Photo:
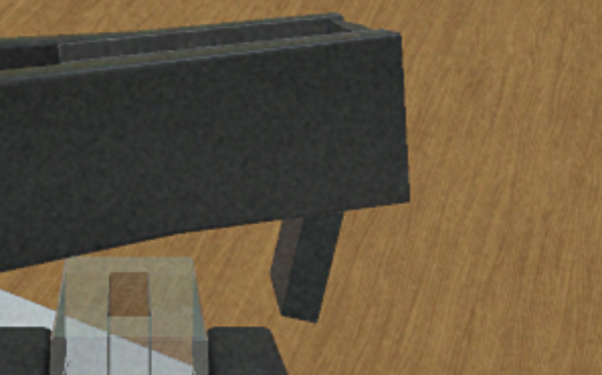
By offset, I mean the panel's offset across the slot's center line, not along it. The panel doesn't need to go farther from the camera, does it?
Yes, it does.
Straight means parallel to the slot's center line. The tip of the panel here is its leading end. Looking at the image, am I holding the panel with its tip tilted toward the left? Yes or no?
Yes
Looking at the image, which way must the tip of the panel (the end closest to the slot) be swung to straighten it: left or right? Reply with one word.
right
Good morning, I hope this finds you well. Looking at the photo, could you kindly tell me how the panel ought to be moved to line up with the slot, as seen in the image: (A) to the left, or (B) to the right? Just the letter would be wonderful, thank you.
A
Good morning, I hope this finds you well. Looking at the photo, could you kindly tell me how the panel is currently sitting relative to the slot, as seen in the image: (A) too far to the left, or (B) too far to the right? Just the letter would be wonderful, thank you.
B
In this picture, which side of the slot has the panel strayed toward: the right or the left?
It has strayed toward the right.
